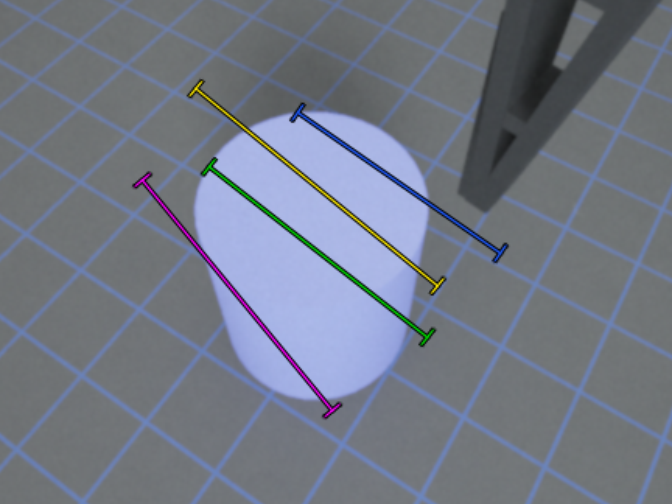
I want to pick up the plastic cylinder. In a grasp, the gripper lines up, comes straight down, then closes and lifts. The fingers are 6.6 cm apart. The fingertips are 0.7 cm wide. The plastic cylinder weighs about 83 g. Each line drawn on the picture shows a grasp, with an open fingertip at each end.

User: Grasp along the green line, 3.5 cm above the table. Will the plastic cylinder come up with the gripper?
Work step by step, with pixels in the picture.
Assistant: Open fingertips: [209, 166] and [427, 337]
Way in: clear.
The fingers overlap it by 1.8 cm from their tips.
Width at the pads: 4.6 cm
Once gripped, the pads press on it head-on.
Weight: about 83 g
Center of mass: [315, 262], 0.1 cm horizontally from the middle of where it's gripped
The pads can hold that.
Answer: Yes.
